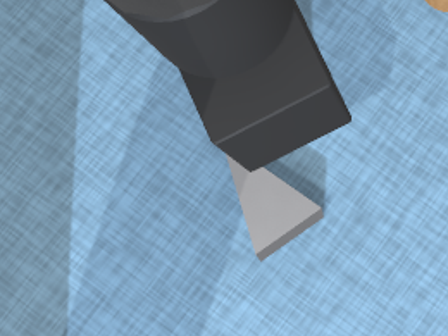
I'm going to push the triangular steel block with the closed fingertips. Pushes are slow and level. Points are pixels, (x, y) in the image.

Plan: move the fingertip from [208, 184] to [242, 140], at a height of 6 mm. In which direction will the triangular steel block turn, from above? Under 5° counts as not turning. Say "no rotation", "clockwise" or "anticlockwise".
clockwise
